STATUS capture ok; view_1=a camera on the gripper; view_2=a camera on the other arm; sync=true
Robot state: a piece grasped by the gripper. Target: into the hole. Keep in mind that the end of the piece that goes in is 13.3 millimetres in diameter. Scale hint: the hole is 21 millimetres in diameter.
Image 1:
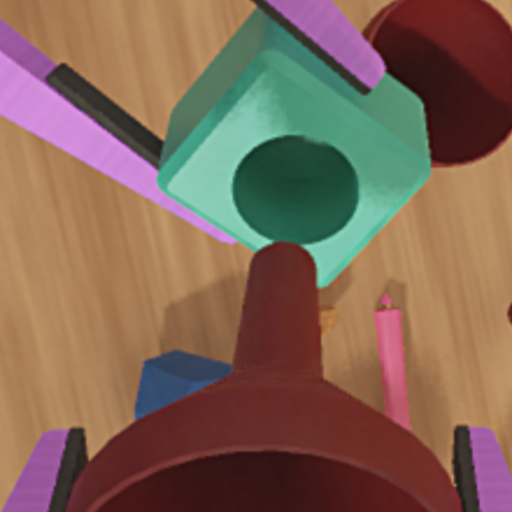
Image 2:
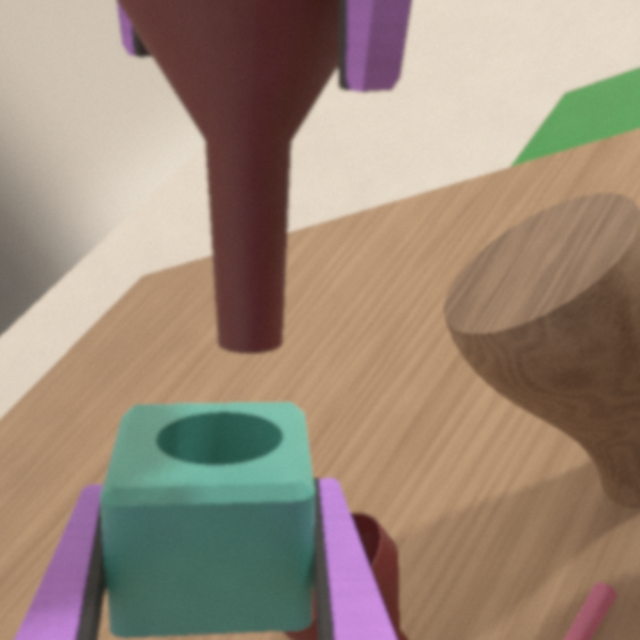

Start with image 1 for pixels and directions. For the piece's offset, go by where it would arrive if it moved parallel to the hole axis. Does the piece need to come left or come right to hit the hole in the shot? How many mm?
Right, 1.5 mm

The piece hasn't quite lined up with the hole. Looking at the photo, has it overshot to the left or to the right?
It has overshot to the left.

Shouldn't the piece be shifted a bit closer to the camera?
Yes
